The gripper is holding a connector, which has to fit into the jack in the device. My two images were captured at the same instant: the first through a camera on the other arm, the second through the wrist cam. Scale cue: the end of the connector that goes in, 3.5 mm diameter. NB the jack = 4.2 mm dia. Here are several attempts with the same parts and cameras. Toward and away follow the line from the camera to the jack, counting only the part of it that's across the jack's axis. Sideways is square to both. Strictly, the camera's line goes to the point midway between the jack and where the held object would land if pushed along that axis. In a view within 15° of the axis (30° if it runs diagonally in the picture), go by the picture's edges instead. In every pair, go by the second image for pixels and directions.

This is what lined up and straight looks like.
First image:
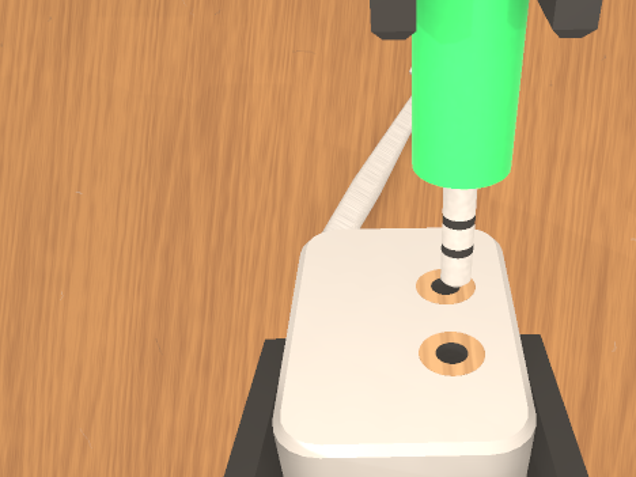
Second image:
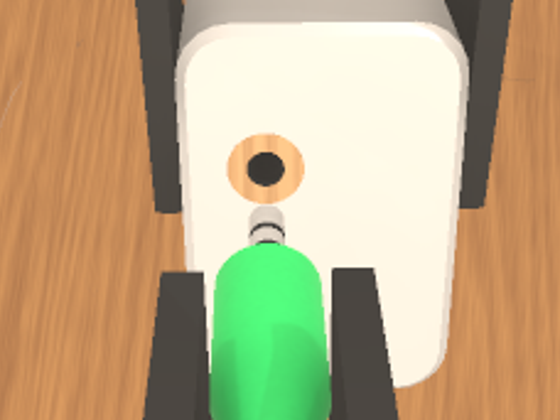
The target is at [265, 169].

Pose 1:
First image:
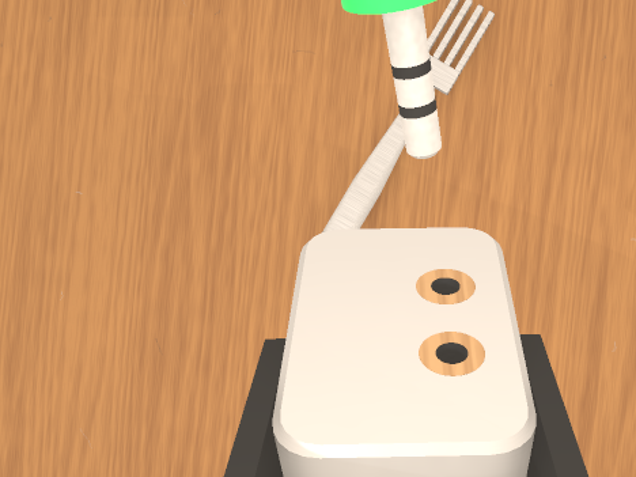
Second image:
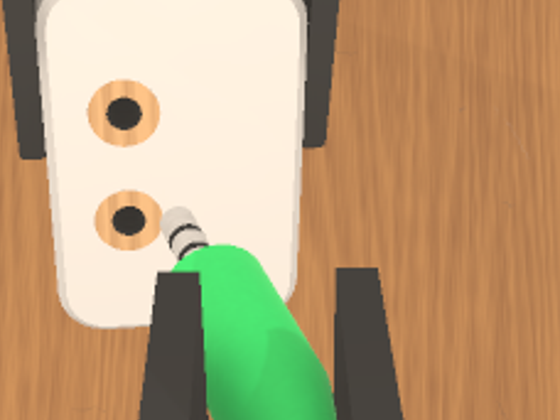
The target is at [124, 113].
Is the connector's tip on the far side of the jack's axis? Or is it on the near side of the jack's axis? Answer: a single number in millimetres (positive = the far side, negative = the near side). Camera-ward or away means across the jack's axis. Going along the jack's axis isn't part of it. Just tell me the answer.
0.4
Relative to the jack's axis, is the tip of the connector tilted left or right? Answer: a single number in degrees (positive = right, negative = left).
-9
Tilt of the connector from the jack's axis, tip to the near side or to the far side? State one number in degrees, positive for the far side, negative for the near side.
-1
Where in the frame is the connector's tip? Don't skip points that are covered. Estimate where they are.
[175, 219]
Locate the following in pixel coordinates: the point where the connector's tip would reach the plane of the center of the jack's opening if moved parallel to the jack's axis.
[155, 112]

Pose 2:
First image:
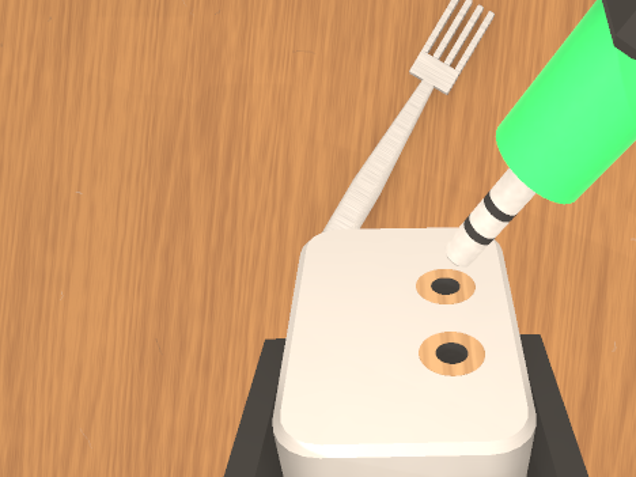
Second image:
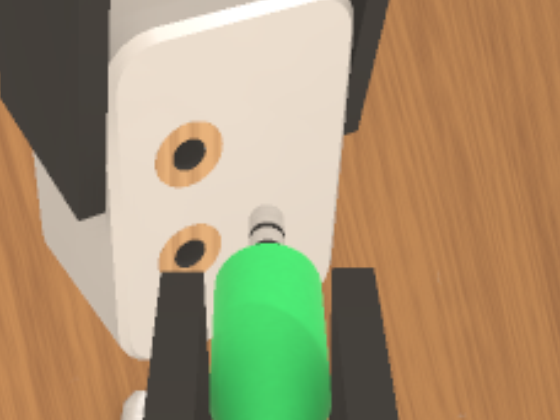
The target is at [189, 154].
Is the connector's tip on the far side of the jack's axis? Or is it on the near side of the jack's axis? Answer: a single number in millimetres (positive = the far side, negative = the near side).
-1.6
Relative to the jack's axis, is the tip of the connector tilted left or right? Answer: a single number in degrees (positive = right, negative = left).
19
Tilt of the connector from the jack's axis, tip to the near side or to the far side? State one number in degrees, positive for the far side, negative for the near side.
27
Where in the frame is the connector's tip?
[266, 217]
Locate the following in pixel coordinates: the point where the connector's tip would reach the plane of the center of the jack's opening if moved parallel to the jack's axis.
[192, 137]

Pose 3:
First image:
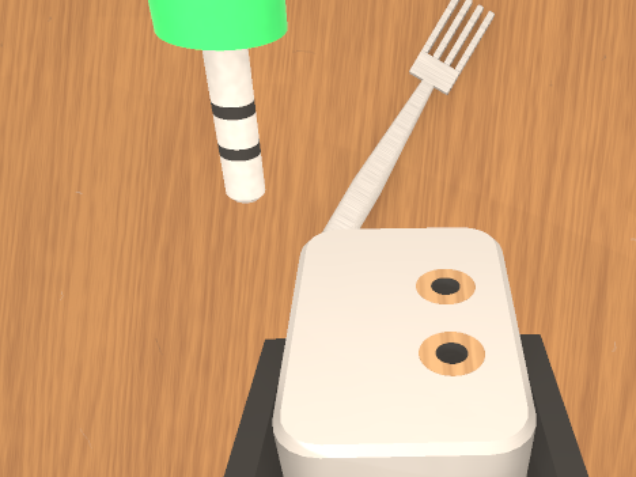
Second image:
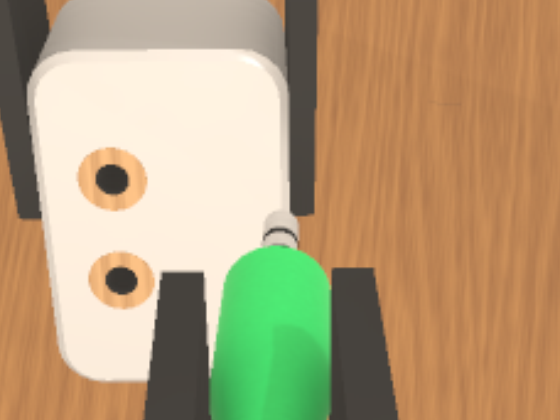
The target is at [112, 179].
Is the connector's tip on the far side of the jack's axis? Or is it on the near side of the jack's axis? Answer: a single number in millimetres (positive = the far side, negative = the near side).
-9.7
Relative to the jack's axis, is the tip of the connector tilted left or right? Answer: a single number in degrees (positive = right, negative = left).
3
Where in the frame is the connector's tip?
[281, 223]
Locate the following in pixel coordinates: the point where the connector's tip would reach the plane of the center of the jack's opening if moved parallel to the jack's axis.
[277, 123]

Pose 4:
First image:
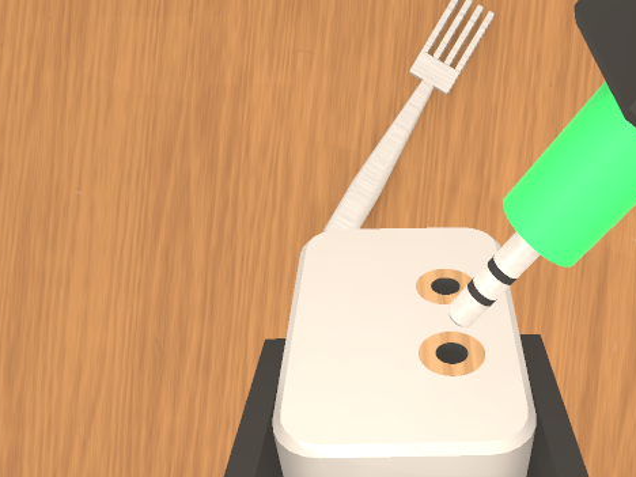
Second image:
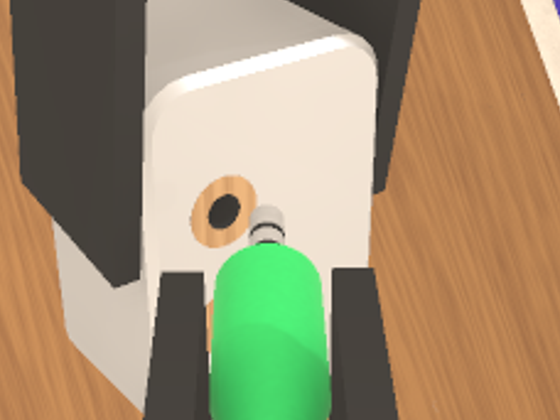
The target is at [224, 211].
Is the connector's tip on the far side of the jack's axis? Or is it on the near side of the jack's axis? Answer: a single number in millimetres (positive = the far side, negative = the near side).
-2.3
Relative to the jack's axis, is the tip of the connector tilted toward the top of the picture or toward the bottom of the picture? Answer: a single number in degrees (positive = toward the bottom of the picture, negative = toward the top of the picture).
-23
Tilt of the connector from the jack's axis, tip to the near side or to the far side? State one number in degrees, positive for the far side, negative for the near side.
27
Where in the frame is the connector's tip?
[266, 217]
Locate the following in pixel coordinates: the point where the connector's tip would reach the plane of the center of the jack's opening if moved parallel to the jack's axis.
[222, 186]

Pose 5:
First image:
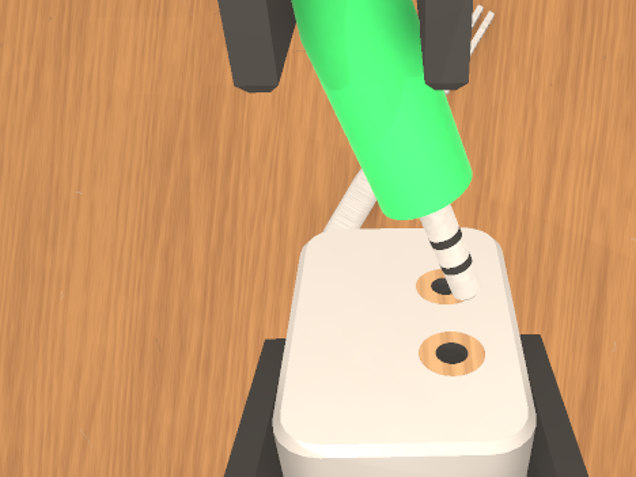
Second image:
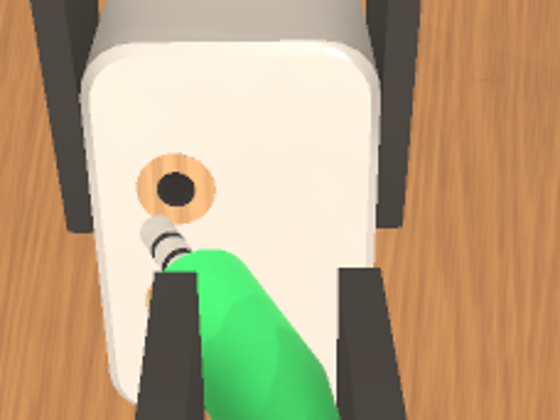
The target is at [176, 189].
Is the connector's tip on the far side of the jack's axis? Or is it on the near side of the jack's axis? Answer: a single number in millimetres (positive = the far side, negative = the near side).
-0.5
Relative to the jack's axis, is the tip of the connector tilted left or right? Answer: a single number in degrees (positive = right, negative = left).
-21
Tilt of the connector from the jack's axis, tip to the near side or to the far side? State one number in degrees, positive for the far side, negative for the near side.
4
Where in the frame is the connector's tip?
[155, 228]
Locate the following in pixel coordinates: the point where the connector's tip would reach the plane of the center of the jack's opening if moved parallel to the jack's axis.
[161, 182]
